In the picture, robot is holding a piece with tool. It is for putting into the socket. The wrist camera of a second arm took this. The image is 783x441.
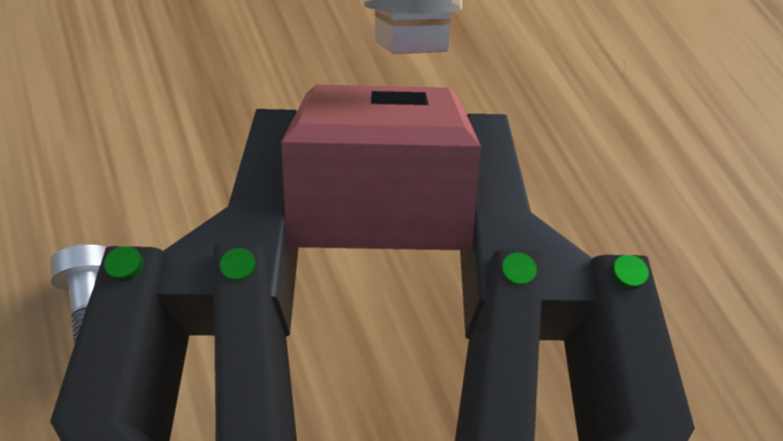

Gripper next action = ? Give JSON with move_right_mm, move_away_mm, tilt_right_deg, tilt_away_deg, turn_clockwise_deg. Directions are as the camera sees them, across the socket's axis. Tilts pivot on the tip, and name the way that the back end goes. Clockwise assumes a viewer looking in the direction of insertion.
{"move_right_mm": -1.5, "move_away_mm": 1.6, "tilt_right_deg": 0, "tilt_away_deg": 3, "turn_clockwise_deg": 18}

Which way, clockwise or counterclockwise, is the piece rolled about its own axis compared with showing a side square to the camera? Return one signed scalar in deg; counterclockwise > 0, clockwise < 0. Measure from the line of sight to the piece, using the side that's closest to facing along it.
20.3

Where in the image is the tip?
[410, 47]

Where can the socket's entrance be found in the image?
[399, 97]

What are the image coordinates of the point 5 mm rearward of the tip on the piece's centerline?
[411, 13]

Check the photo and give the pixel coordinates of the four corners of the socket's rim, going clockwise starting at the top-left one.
[371, 90], [425, 91], [429, 105], [370, 104]

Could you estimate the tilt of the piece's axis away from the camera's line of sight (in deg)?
78.4°

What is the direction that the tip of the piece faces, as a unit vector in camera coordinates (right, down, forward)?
[-0.03, 0.89, 0.45]

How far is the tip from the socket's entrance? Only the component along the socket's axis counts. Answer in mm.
8.3 mm

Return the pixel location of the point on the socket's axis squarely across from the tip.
[400, 45]

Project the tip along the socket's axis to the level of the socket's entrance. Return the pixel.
[408, 100]

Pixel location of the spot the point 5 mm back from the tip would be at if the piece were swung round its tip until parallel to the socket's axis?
[411, 13]

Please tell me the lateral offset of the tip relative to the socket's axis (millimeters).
2.2 mm
